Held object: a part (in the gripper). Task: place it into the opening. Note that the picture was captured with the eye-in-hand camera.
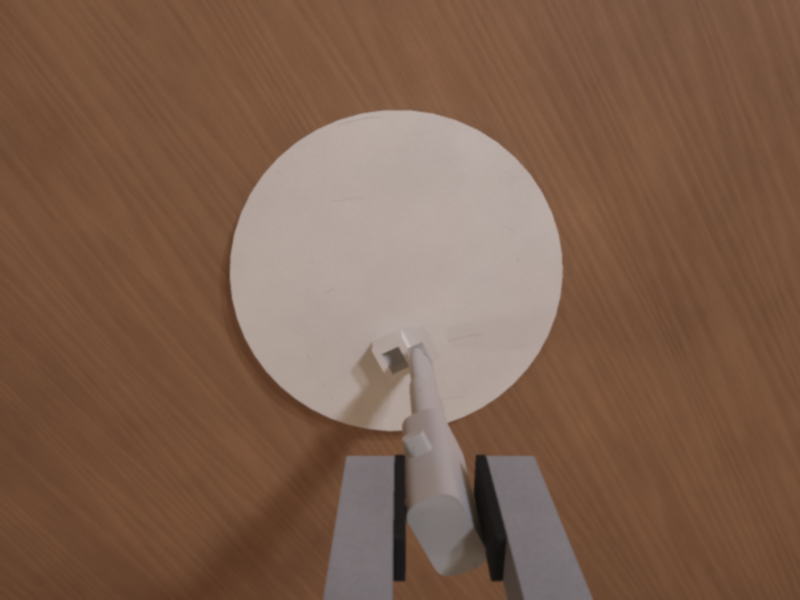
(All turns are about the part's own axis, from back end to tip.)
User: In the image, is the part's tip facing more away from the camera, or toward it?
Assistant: away

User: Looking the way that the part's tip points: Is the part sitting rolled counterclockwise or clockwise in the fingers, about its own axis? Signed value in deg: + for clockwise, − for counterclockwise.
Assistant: -25

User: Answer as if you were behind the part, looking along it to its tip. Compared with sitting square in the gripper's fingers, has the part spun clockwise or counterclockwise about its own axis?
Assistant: counterclockwise

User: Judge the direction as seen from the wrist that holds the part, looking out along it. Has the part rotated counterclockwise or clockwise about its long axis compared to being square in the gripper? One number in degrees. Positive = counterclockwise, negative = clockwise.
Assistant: 25

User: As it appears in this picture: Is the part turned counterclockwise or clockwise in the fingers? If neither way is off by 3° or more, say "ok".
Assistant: counterclockwise
